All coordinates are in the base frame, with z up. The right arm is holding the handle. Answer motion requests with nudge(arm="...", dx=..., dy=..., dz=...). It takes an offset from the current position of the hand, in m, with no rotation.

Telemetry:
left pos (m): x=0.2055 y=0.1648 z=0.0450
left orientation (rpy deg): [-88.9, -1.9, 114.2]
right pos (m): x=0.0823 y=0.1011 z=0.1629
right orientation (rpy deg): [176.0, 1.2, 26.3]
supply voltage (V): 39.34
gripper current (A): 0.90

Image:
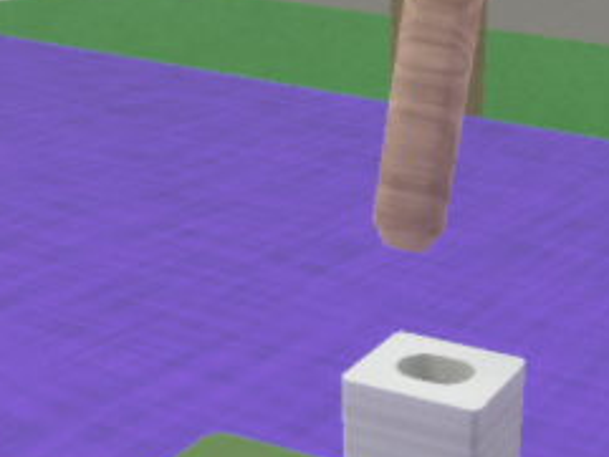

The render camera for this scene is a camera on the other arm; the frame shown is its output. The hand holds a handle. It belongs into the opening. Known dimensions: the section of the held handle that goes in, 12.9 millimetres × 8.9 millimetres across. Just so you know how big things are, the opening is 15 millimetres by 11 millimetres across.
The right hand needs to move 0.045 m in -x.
nudge(arm="right", dx=-0.0450, dy=0.0000, dz=0.0000)
